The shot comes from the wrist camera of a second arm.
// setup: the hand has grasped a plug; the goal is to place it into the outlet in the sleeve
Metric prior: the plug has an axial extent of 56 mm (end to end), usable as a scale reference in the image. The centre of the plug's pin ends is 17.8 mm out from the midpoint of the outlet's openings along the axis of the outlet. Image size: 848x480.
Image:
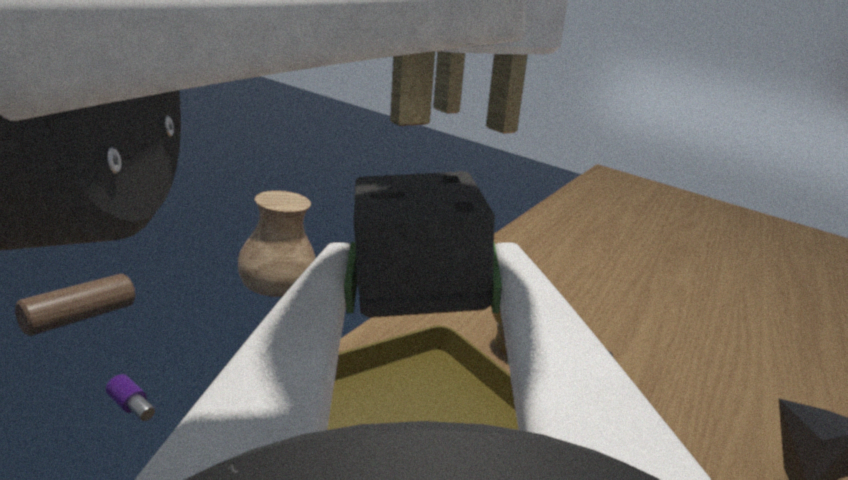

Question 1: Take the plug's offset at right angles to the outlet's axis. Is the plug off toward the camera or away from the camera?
toward the camera
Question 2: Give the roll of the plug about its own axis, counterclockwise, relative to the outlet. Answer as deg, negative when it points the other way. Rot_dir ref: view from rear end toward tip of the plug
+26
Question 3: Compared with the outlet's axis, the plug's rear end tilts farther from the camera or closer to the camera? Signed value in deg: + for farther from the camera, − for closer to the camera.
0
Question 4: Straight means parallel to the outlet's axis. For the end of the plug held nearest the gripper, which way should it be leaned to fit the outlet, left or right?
left
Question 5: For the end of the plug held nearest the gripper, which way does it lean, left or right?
right
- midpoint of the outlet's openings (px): [418, 194]
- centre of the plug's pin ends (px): [438, 122]
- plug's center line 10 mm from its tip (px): [441, 77]
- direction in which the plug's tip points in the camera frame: [-0.07, 0.92, 0.39]
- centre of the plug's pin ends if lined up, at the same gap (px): [416, 120]
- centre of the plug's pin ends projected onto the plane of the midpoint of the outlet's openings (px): [439, 196]
